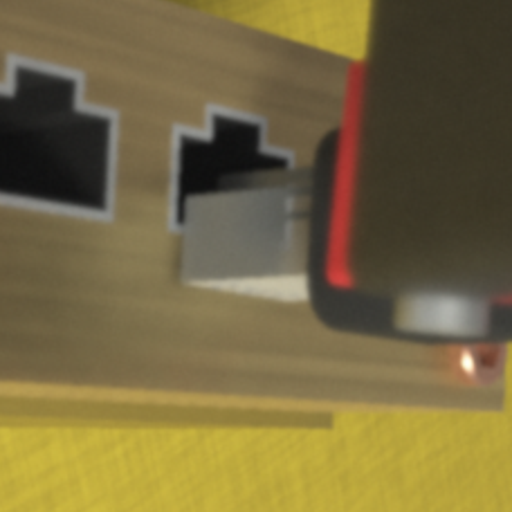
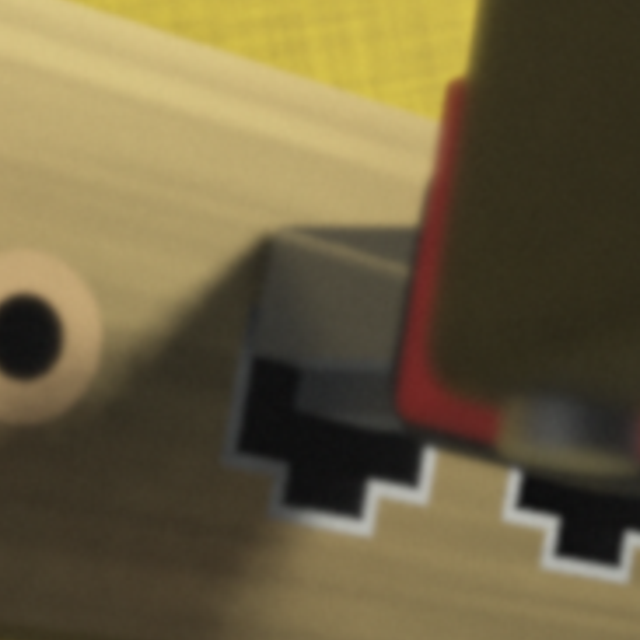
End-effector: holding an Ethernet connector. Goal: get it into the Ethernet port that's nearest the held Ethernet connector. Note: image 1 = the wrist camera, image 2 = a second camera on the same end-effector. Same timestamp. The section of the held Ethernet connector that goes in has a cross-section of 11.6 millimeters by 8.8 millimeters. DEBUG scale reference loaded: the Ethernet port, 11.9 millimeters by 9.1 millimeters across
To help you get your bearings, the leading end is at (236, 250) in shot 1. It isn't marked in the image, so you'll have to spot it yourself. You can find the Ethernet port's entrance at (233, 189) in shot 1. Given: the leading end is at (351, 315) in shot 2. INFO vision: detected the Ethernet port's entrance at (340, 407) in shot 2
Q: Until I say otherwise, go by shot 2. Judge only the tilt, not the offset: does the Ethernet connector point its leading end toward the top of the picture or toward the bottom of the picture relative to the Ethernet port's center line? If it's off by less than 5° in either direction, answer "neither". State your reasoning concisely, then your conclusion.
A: Leading end at (351, 315)
10 mm back along its center line: (472, 319)
If it were straight, that would be at (472, 319)
The difference has a component of 0.0 px toward the top of the picture
At about 20.15 px/mm, that's 0.0 / 20.15 = 0.0 mm
Its back end leans asin(0.0 / 10) = 0° that way
Answer: neither

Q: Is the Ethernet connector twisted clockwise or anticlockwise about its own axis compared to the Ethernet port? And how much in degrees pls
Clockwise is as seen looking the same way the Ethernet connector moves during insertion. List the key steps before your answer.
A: Across its leading end, its midline runs from (335, 398) to (368, 234)
Matched to the Ethernet port, that would run from (337, 398) to (366, 233)
So it's rolled about 2° clockwise
Answer: Clockwise, 2°
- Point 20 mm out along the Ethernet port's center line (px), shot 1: (433, 169)
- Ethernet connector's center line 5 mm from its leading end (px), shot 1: (283, 247)
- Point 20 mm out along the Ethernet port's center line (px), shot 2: (594, 425)
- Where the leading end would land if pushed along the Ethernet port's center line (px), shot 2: (350, 315)
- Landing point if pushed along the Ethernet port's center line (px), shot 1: (234, 250)
